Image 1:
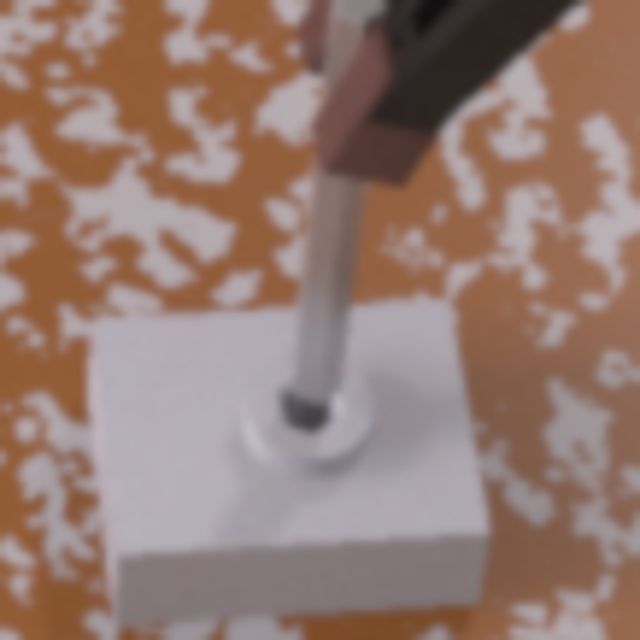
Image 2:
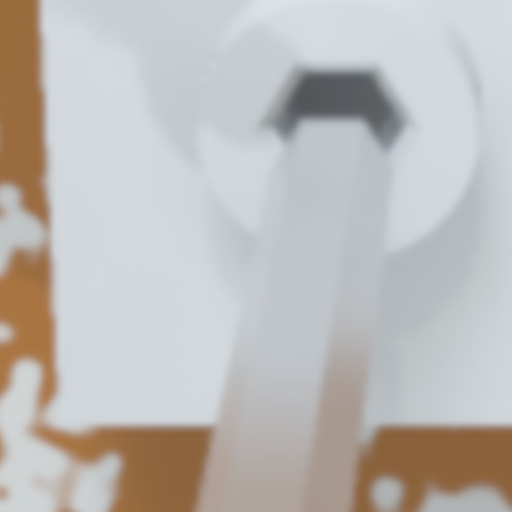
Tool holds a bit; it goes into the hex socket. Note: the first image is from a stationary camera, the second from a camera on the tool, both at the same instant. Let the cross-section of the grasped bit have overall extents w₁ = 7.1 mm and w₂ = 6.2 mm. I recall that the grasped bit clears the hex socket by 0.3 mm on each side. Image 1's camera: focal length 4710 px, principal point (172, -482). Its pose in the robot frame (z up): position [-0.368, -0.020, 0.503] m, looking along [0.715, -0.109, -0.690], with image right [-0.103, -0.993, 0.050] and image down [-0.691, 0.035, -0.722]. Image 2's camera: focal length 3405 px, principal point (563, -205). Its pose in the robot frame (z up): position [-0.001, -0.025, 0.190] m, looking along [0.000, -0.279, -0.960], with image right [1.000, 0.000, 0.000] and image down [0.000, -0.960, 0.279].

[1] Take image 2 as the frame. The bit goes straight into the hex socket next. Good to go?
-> Yes. It's lined up and straight, so push it straight in.
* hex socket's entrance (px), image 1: (309, 404)
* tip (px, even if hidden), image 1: (314, 383)
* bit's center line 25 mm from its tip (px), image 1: (329, 264)
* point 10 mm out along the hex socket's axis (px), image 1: (315, 358)
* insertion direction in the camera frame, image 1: [-0.05, 0.72, 0.69]
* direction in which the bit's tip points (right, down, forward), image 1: [-0.05, 0.72, 0.69]
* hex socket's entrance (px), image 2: (337, 131)
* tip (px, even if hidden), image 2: (333, 166)
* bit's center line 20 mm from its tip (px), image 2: (307, 314)
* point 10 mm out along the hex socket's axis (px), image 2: (326, 198)
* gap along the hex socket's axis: 4.6 mm
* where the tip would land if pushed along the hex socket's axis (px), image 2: (338, 136)
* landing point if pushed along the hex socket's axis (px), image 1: (312, 404)

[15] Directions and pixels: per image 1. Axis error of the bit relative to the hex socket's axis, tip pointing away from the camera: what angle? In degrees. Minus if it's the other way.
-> 0
